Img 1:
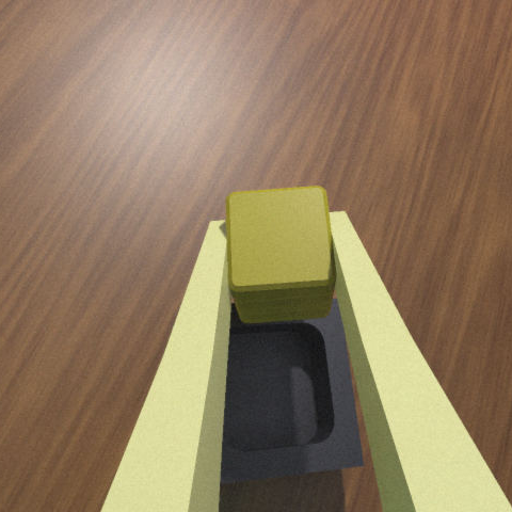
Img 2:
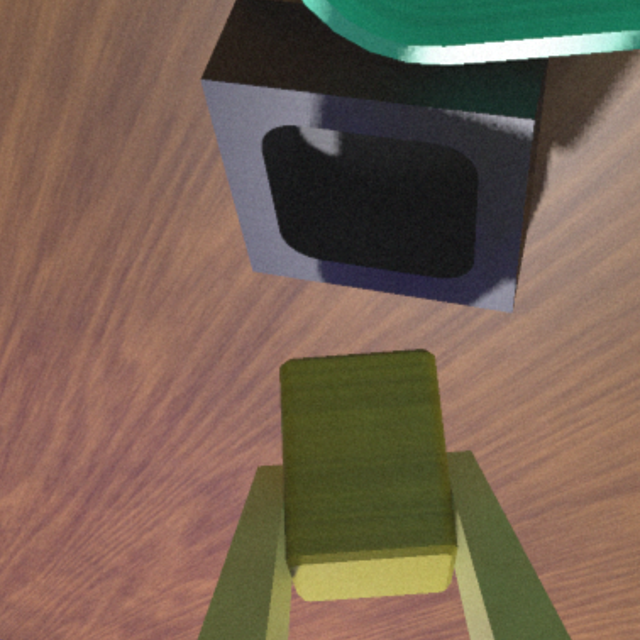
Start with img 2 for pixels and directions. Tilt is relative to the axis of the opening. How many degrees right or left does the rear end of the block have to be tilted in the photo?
17.7° left.
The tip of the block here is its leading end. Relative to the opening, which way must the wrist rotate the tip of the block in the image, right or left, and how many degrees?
Right, 17.7 degrees
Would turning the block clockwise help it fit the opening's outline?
No.
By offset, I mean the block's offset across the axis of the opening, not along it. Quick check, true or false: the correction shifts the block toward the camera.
True
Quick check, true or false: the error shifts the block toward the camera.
False
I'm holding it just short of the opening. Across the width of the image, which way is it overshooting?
To the right.
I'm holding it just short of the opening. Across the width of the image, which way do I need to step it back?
To the left.
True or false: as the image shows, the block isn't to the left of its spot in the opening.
True
